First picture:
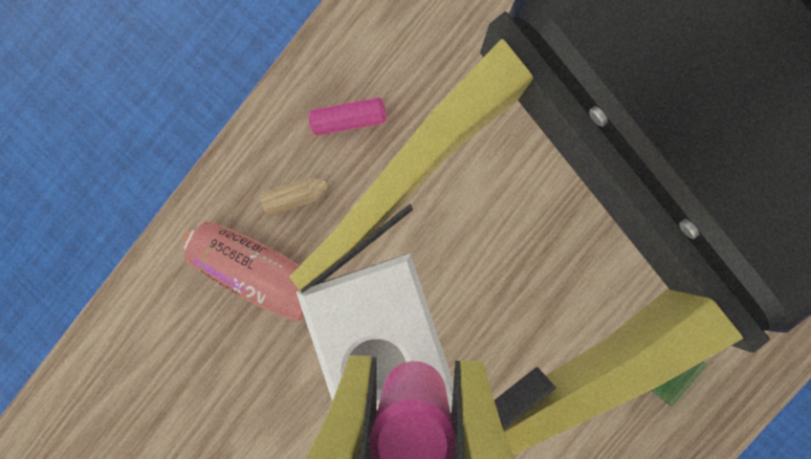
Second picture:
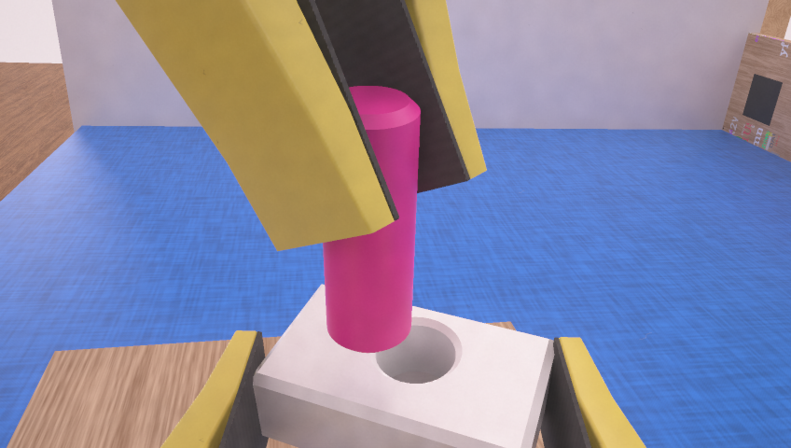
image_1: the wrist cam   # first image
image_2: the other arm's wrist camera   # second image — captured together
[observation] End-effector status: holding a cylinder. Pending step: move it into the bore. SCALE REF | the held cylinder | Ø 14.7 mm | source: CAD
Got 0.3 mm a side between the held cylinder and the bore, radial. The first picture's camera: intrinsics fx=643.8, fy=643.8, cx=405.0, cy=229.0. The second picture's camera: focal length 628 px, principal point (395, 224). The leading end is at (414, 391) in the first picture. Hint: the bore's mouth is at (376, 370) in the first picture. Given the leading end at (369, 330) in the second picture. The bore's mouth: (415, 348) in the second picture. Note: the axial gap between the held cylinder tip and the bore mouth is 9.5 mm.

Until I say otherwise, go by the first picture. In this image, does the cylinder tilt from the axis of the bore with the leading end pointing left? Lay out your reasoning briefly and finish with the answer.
Leading end at (414, 391)
30 mm back along its center line: (413, 426)
If it were straight, that would be at (422, 426)
The difference has a component of 9.0 px left
At about 5.33 px/mm, that's 9.0 / 5.33 = 1.7 mm
Its rear end leans asin(1.7 / 30) = 3° that way, so its leading end points right
=> No
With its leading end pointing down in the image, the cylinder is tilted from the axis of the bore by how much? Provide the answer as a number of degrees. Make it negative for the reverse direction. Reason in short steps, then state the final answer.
Leading end at (414, 391)
30 mm back along its center line: (413, 426)
If it were straight, that would be at (422, 426)
The difference has a component of 0.6 px up in the image
At about 5.38 px/mm, that's 0.6 / 5.38 = 0.1 mm
Its rear end leans asin(0.1 / 30) = 0° that way
=> 0
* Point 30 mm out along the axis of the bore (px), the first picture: (374, 398)
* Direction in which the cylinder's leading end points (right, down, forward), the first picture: [0.02, 0.03, 1.00]
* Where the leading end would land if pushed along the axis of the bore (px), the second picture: (371, 368)
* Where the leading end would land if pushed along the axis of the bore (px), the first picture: (412, 382)
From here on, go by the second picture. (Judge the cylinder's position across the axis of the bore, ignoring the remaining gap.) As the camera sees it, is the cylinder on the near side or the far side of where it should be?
the near side
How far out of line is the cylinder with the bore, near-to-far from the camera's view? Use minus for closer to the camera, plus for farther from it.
-4.8 mm
